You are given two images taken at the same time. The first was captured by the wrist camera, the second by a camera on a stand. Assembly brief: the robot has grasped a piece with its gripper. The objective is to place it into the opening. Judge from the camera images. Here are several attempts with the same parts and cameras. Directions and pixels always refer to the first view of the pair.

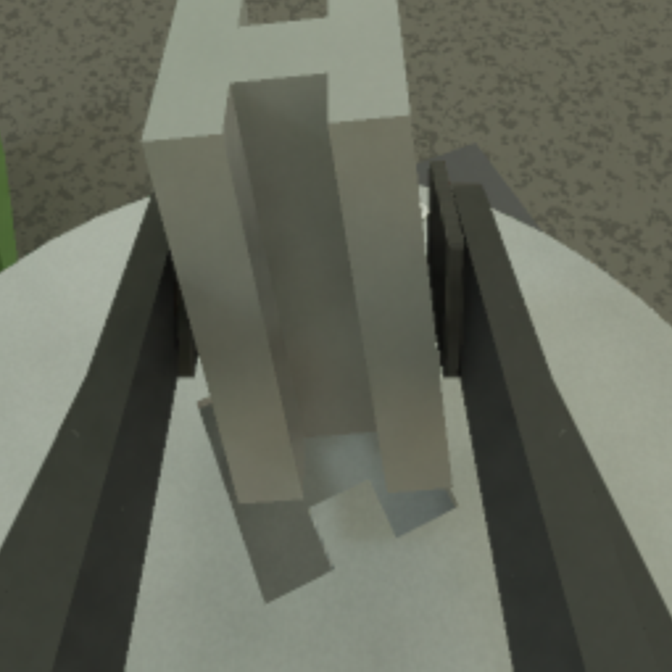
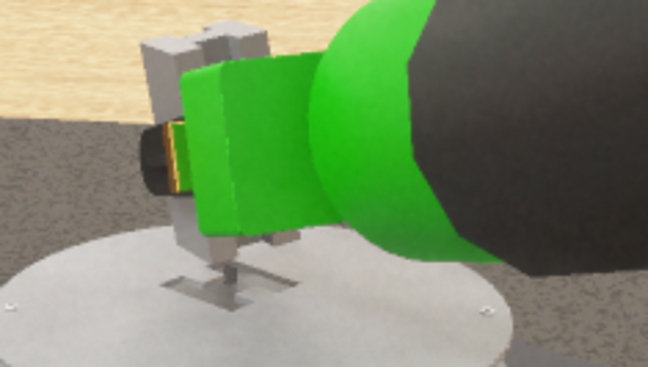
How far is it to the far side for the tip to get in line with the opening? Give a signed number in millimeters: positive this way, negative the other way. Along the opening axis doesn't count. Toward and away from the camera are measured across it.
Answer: -1.5
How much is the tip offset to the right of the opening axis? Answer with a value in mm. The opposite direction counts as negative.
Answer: 3.4
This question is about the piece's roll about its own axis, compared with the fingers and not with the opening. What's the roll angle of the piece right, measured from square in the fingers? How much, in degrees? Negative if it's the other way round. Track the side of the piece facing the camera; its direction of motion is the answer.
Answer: 0
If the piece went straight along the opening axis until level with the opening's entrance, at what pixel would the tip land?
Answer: (342, 442)

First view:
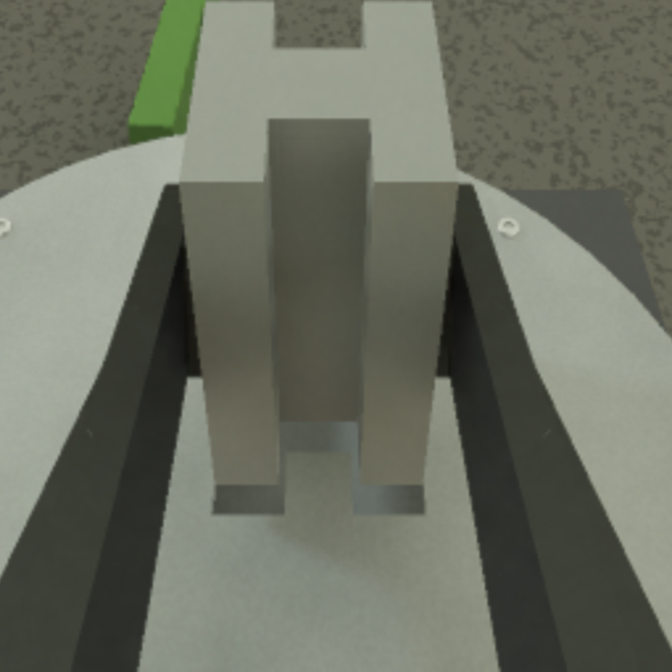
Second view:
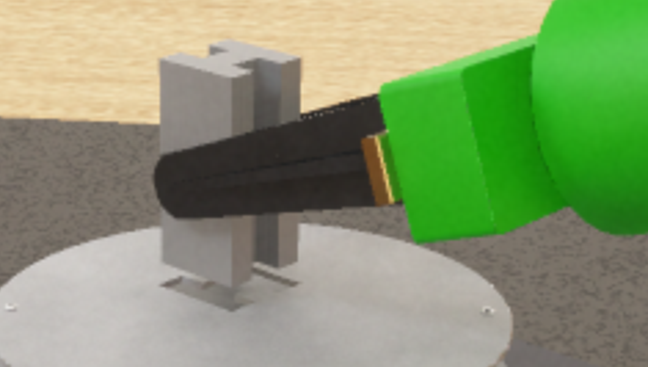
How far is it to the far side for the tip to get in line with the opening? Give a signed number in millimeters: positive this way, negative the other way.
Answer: 0.0
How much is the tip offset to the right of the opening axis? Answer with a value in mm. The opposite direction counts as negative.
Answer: 0.0
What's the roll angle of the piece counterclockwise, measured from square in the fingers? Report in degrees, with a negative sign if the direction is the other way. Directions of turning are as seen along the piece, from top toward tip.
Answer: 0
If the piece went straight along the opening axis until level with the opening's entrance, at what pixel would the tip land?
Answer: (318, 408)

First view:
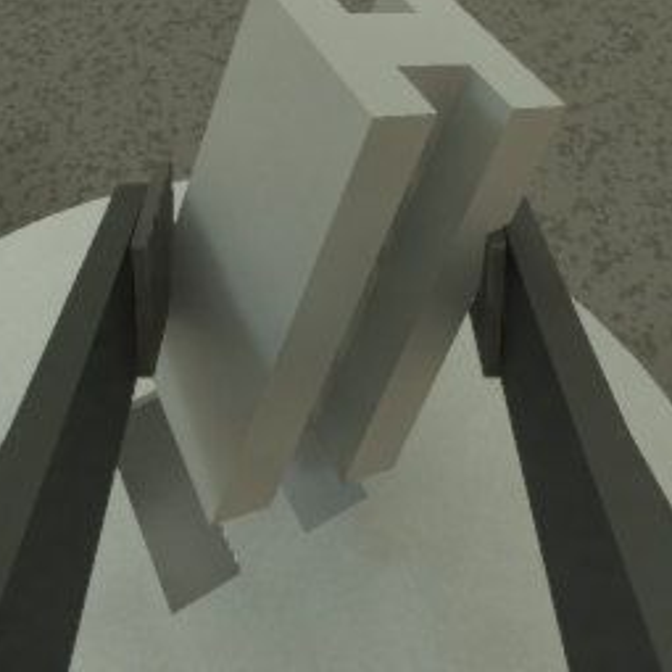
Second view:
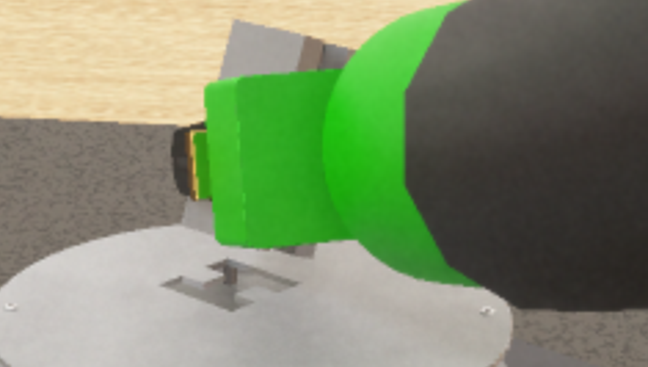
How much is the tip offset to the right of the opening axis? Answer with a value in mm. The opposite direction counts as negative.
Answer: 6.0
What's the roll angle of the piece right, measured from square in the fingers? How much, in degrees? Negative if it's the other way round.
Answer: 29
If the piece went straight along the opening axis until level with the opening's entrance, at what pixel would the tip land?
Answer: (265, 450)

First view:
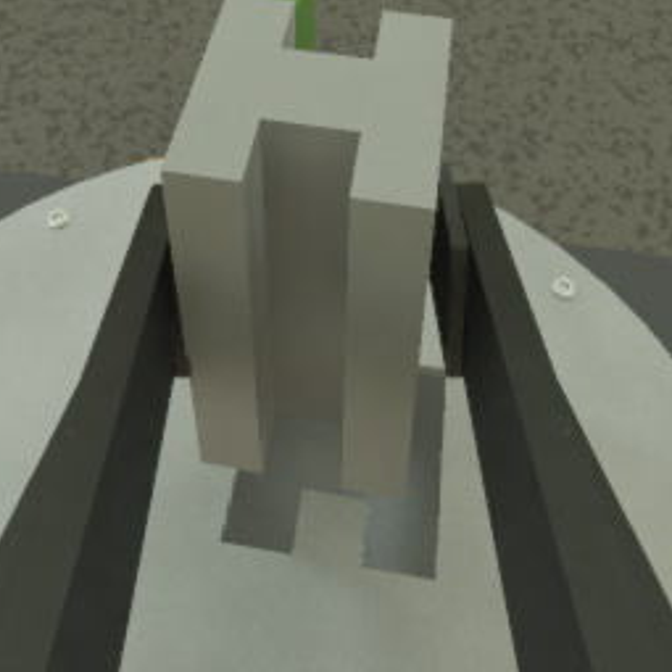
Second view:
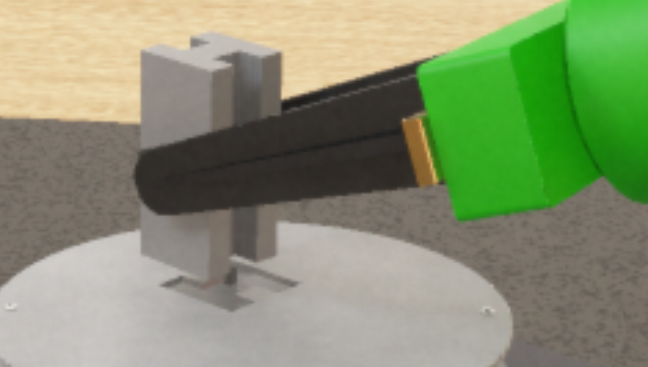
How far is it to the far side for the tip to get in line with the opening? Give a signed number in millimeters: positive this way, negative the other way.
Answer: -5.8
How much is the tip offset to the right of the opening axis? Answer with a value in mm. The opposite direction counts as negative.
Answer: -3.9
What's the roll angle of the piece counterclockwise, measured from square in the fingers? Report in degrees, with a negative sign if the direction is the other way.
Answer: -10
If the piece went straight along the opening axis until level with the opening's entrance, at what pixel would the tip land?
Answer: (318, 413)

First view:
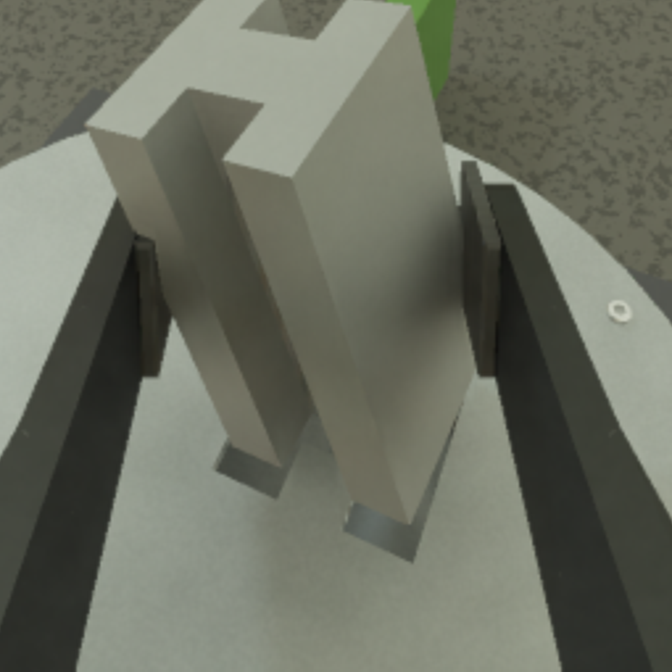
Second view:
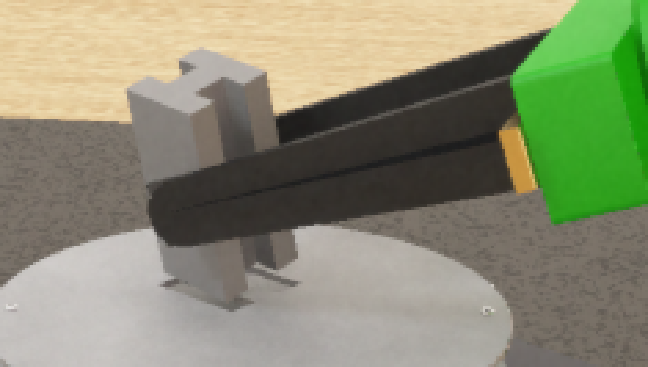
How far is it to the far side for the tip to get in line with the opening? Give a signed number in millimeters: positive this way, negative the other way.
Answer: -0.6
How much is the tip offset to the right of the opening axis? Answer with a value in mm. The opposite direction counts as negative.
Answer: 2.1
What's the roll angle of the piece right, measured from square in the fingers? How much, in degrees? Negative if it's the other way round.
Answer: -30
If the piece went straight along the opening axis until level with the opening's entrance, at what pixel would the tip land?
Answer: (362, 411)

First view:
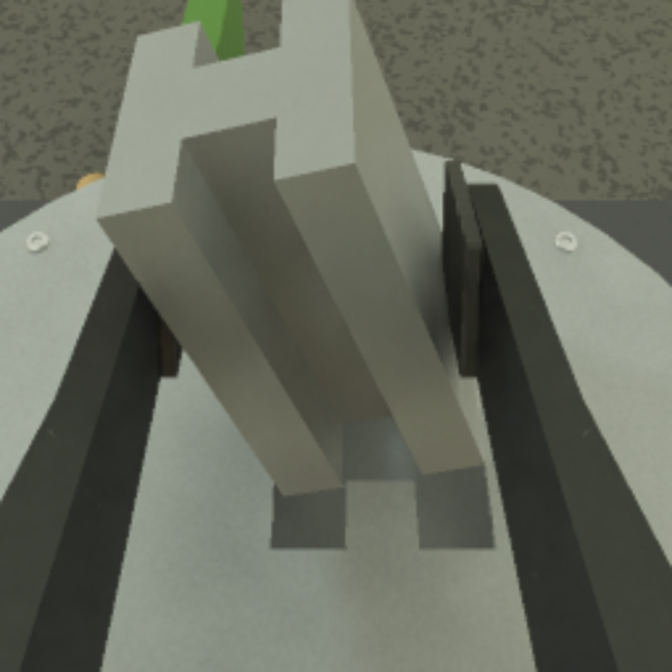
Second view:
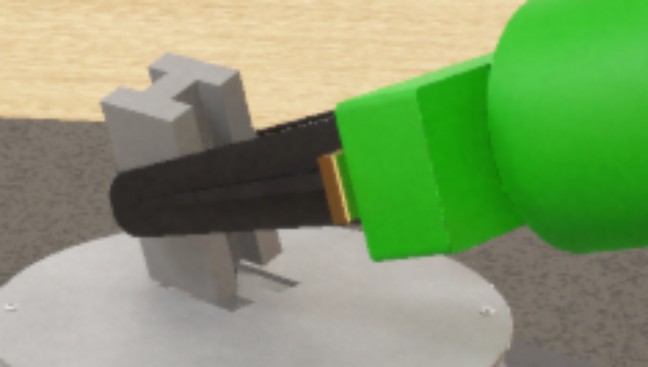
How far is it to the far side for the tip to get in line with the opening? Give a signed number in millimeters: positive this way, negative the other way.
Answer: -6.2
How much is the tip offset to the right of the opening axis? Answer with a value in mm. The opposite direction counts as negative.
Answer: -0.6
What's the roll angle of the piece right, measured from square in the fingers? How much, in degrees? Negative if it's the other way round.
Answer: 0
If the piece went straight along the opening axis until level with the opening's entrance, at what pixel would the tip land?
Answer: (376, 396)
